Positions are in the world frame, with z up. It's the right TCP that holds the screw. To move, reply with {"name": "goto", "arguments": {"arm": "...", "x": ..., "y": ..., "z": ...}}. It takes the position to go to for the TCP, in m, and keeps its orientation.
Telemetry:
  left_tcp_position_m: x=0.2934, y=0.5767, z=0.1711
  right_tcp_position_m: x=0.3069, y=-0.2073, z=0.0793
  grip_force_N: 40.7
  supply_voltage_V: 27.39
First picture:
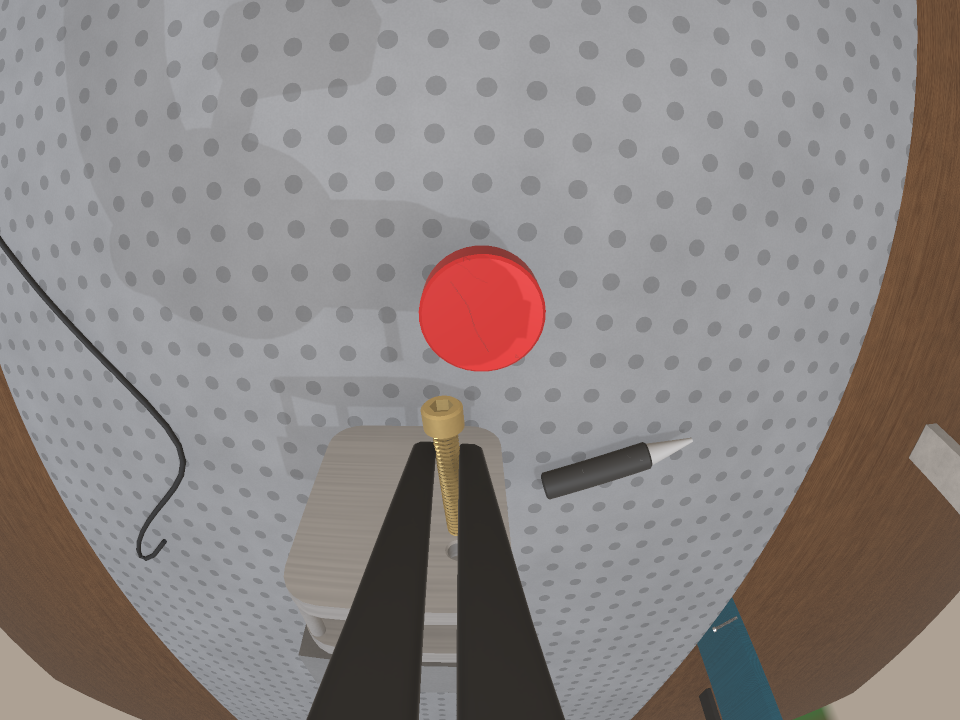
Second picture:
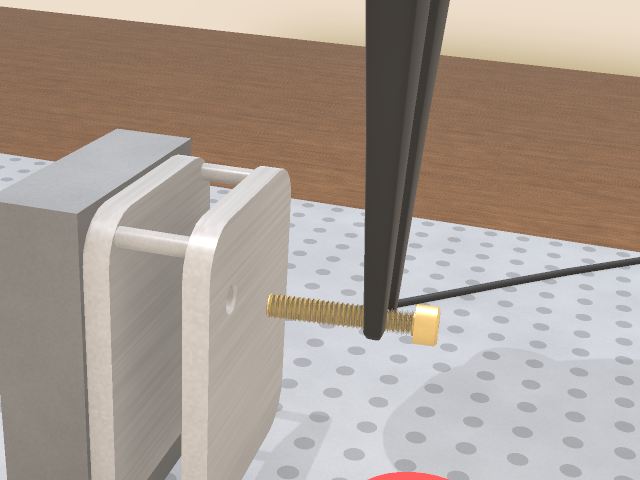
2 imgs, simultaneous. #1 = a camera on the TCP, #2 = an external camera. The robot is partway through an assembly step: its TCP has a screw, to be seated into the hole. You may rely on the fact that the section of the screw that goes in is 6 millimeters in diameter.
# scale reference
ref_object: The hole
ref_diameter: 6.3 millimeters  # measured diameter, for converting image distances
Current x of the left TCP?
0.2934 m
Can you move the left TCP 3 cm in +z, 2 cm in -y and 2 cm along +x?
{"name": "goto", "arguments": {"arm": "left", "x": 0.3134, "y": 0.5567, "z": 0.2011}}
